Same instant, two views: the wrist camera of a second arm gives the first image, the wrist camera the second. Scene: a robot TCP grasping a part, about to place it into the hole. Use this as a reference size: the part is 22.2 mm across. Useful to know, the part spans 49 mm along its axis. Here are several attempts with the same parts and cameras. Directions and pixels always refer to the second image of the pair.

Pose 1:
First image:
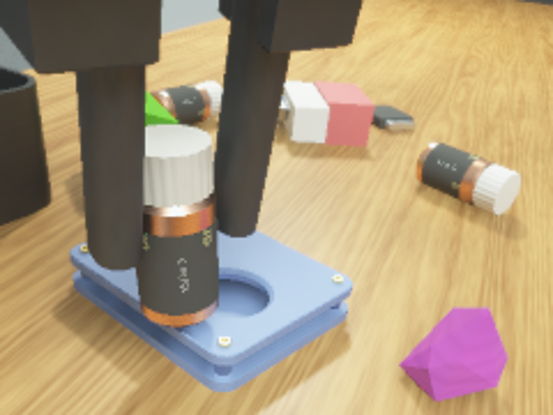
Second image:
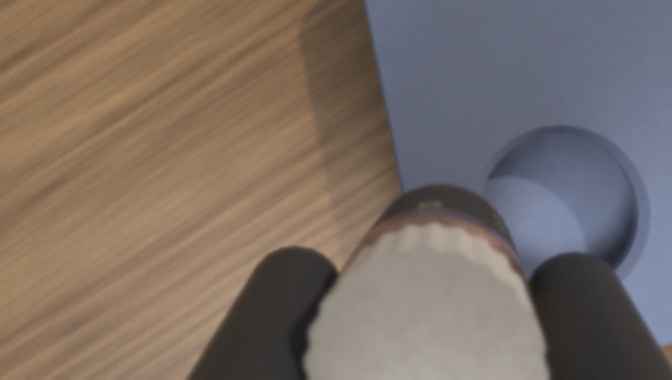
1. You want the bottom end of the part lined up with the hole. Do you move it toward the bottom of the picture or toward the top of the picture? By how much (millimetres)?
5 mm up
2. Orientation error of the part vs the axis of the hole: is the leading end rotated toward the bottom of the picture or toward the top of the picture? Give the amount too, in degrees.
0°
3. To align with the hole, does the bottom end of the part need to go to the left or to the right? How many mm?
20 mm right
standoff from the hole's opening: 3 mm

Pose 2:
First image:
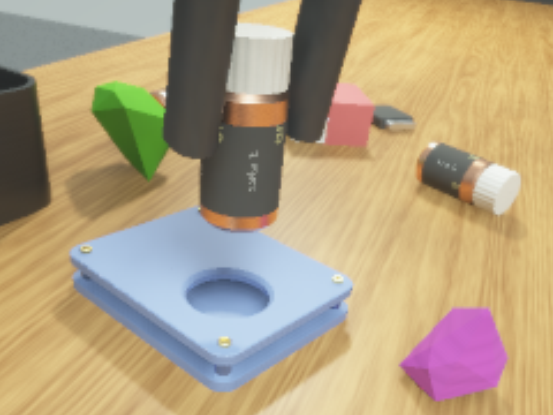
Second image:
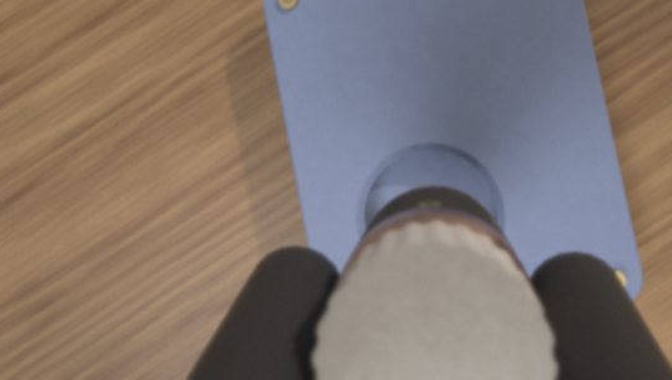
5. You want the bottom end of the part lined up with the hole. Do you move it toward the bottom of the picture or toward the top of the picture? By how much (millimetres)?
2 mm up
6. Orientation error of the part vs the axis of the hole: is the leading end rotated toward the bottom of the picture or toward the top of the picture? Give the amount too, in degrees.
1° down
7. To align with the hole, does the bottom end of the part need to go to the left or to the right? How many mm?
1 mm left
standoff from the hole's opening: 25 mm

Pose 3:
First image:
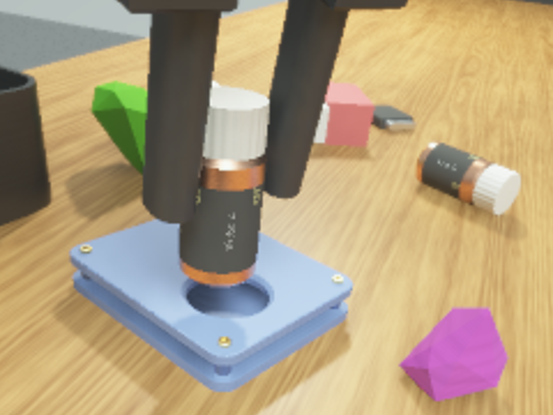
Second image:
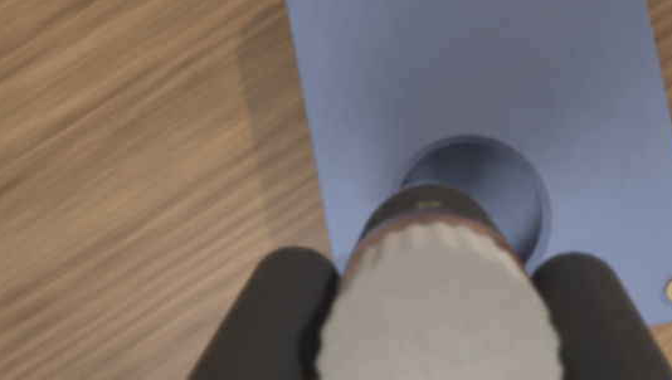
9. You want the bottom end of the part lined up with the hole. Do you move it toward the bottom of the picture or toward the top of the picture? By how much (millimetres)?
4 mm up
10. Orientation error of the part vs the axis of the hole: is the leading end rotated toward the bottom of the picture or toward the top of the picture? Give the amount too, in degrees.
0°
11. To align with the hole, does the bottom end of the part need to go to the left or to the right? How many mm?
7 mm right
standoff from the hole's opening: 11 mm

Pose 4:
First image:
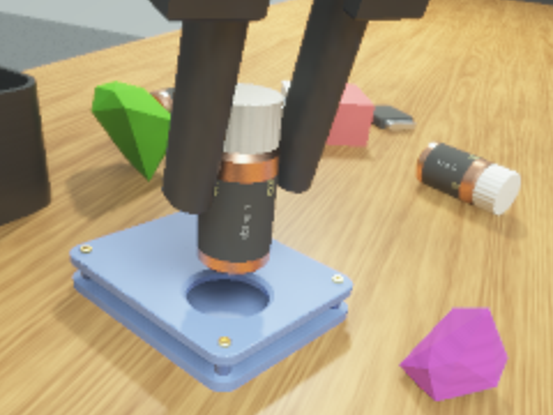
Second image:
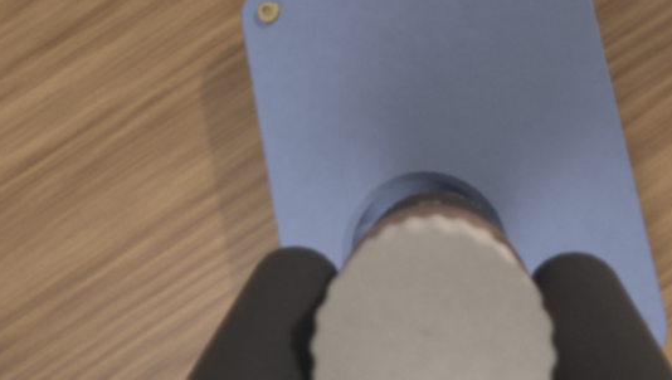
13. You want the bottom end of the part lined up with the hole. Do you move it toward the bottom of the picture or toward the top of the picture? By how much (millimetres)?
1 mm down
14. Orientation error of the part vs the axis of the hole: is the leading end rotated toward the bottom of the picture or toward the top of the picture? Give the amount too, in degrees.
0°
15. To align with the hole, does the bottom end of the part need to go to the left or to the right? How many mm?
2 mm left
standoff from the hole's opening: 10 mm

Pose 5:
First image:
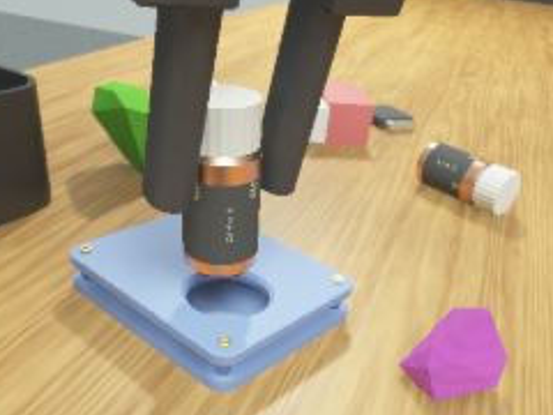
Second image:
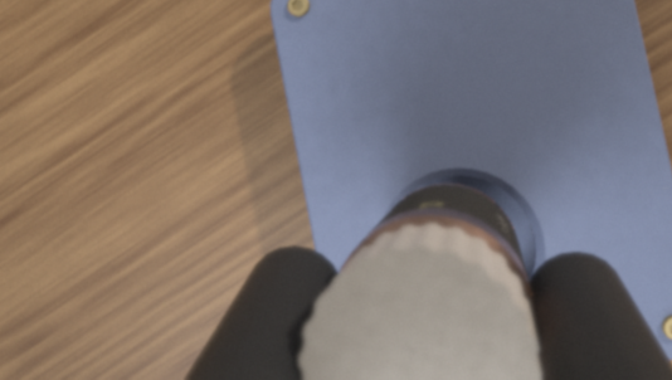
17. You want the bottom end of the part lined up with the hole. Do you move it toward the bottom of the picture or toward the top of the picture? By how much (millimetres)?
2 mm down
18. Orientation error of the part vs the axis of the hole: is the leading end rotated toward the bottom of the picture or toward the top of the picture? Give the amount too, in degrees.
0°
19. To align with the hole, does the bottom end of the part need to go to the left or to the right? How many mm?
2 mm right
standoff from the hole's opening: 10 mm

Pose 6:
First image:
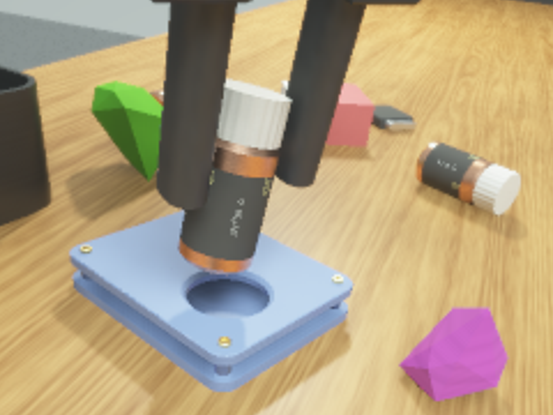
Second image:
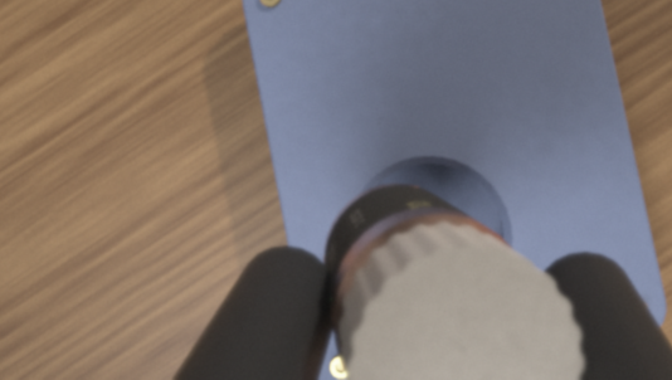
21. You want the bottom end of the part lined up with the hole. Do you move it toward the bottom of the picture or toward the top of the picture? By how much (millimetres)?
0 mm
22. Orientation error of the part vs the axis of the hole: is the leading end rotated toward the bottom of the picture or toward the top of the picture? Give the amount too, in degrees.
0°
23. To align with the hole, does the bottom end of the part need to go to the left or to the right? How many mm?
5 mm right
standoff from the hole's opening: 12 mm
